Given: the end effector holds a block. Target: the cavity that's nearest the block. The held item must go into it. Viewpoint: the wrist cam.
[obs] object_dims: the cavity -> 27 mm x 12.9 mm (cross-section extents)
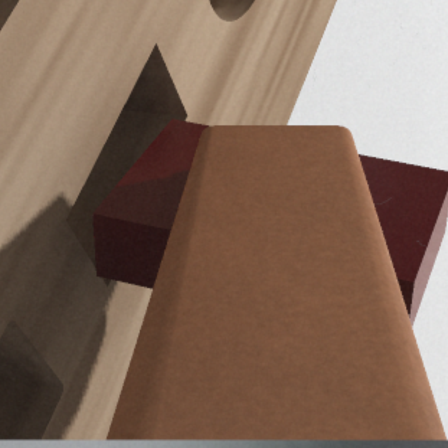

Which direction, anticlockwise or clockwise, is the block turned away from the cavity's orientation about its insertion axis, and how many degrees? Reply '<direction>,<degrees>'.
clockwise,22
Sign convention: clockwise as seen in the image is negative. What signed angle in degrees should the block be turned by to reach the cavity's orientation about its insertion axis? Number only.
22
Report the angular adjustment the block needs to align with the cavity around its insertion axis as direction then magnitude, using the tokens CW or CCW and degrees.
CCW 22
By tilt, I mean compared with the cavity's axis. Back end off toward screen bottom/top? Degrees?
Toward screen bottom, 5°
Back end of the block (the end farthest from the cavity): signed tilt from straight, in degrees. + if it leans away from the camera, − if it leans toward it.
8°
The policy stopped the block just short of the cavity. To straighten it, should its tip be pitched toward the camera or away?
Its tip should be pitched away from the camera.
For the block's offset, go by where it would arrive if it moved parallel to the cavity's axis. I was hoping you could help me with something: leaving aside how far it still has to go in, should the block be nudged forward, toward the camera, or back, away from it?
back
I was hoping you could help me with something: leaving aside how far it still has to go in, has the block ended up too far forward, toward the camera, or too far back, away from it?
forward
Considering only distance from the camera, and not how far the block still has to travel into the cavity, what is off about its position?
It is too close to the camera
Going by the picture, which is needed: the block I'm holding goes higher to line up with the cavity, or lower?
higher
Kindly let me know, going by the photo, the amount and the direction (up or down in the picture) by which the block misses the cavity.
Down, 3.5 mm
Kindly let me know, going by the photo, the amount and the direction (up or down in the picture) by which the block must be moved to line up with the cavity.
Up, 3.5 mm
